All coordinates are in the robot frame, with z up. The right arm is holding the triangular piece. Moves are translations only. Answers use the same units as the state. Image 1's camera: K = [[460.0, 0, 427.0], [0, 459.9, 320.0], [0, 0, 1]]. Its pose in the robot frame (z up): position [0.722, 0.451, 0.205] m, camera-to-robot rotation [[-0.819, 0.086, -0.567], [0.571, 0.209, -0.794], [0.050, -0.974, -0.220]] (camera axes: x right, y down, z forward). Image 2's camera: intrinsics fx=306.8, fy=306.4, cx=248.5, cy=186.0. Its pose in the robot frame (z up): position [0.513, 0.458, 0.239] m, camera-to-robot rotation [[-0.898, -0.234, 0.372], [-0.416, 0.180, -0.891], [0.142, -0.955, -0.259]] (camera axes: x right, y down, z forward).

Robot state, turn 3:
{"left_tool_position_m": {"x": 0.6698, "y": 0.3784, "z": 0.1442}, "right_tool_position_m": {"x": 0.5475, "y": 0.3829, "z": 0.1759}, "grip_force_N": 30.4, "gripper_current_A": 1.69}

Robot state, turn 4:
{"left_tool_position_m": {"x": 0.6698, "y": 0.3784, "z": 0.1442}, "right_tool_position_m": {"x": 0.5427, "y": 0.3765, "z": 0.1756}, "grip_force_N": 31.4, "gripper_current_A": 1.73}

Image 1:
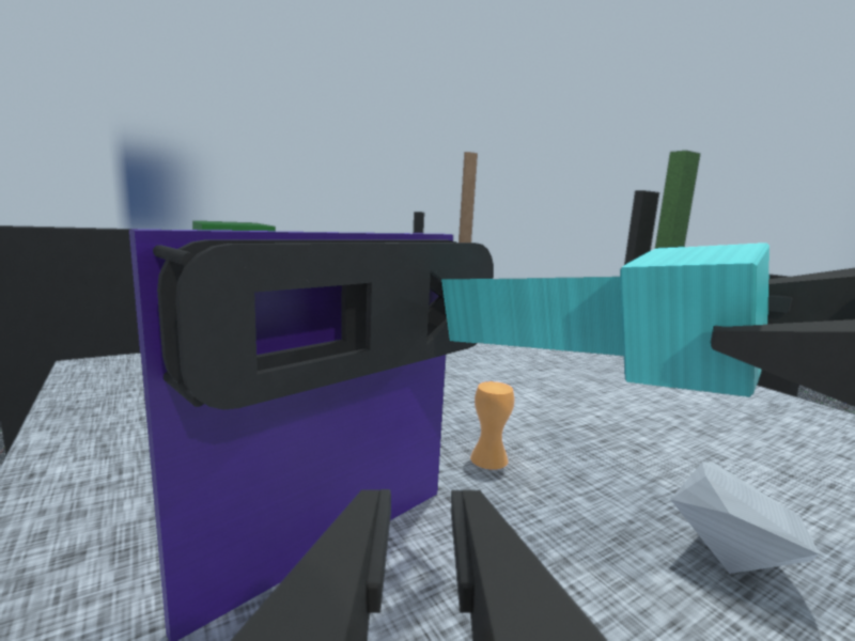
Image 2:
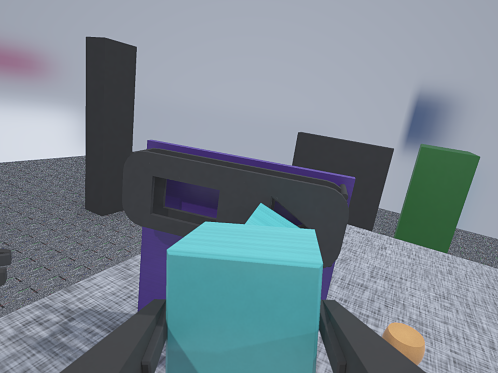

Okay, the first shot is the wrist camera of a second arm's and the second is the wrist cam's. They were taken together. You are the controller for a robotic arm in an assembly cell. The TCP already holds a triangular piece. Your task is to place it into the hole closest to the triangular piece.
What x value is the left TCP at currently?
0.6698

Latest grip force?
31.4 N
